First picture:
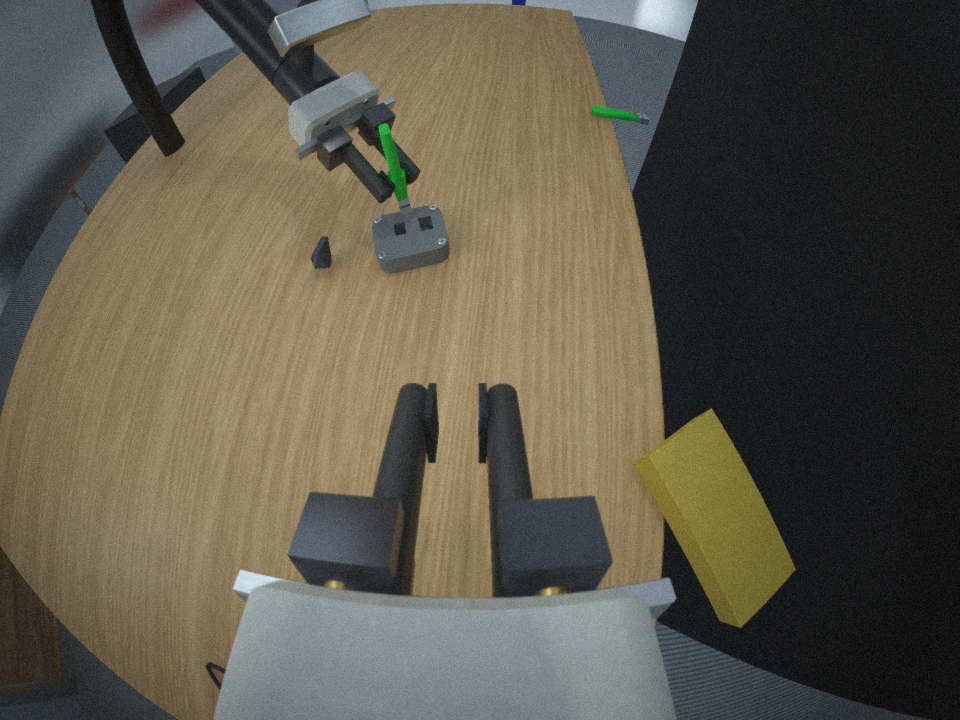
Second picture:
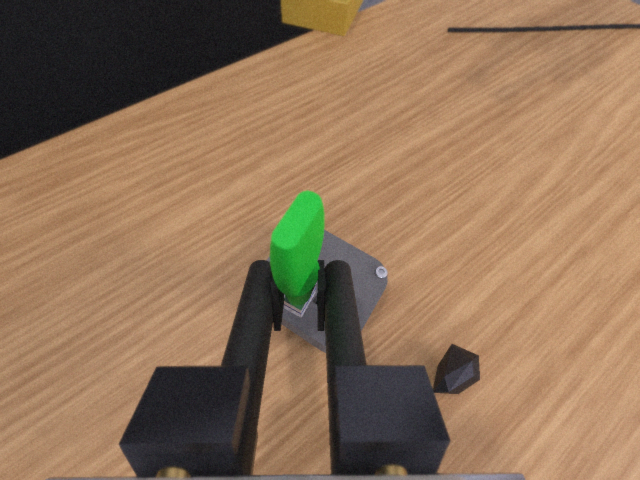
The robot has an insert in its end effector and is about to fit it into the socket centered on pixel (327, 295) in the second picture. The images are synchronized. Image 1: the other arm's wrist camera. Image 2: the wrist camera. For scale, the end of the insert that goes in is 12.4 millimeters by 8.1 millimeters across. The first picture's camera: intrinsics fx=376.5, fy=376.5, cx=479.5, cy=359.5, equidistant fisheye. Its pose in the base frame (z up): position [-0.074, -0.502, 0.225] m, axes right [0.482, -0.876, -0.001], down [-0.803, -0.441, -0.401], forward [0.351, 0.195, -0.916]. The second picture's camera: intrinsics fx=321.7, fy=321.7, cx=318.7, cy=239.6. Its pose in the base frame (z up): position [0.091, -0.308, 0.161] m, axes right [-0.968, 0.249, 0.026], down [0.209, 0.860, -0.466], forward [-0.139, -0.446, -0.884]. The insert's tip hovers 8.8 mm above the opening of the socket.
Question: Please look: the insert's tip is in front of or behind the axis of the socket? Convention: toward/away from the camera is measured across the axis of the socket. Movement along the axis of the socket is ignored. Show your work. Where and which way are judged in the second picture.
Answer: The second picture: bottom at (300, 300), socket at (327, 295)
The first picture: bottom at (405, 209), socket at (399, 228)
Let g be the gap along the axis, d the offset away from the second picture's camera, and s the offset to the right in the second picture
s ≈ -11.9 mm
In the second picture it looks -4.2 mm out along the axis: 0.31 g + 0.94 d + 0.12 s = -4.2
In the first picture it looks 13.9 mm out along the axis: 0.71 g - 0.62 d - 0.33 s = 13.9
Solving: g = 8.9 mm, d = -5.9 mm
Answer: in front

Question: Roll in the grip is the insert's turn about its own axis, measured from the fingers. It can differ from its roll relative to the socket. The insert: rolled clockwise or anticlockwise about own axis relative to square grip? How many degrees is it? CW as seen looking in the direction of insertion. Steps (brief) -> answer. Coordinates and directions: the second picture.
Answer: Across its bottom, its midline runs from (292, 296) to (308, 305)
Square in the fingers, that would run from (291, 300) to (309, 300)
So it's rolled about 29° clockwise
Answer: 29° clockwise

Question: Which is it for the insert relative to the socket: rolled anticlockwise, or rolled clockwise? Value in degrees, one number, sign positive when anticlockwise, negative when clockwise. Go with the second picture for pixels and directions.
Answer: 4

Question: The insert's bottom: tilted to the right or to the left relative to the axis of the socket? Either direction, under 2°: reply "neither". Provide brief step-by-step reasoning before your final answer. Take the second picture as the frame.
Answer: Bottom at (300, 300)
50 mm back along its center line: (298, 257)
If it were straight, that would be at (295, 250)
The difference has a component of 3.4 px to the right
At about 3.43 px/mm, that's 3.4 / 3.43 = 1.0 mm
Its tail end leans asin(1.0 / 50) = 1° that way, so its bottom points to the left
Answer: neither

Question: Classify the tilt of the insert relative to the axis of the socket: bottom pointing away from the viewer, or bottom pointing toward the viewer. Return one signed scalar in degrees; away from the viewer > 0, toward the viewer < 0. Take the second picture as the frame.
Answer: 3

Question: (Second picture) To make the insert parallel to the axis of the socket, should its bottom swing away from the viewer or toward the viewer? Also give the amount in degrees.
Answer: 3° toward
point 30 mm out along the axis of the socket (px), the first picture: (392, 200)
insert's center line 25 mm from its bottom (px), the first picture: (398, 184)
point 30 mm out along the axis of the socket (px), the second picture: (331, 270)
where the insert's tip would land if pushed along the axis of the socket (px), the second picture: (300, 306)
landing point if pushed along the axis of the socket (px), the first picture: (407, 217)
